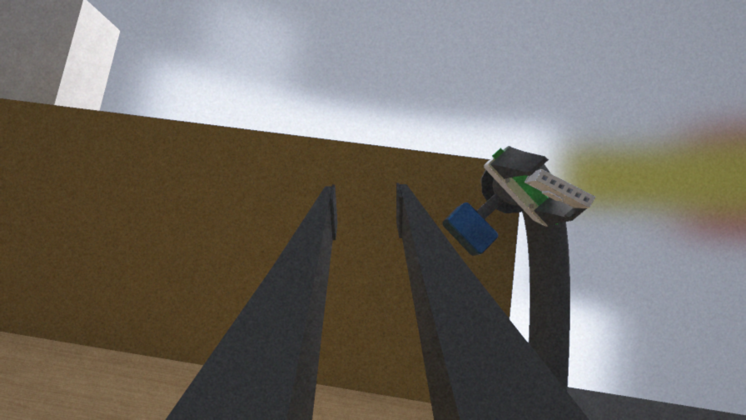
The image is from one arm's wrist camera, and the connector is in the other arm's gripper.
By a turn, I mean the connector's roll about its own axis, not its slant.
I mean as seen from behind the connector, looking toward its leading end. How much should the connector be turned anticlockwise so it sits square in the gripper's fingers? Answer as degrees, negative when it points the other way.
+19

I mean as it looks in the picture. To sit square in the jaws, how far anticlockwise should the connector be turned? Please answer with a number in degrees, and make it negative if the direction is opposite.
-19

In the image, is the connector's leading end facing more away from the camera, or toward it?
toward

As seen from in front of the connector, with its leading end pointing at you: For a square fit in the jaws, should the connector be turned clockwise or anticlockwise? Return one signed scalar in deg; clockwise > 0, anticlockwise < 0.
+19

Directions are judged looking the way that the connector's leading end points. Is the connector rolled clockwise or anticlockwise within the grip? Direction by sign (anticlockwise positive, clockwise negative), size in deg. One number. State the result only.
-19
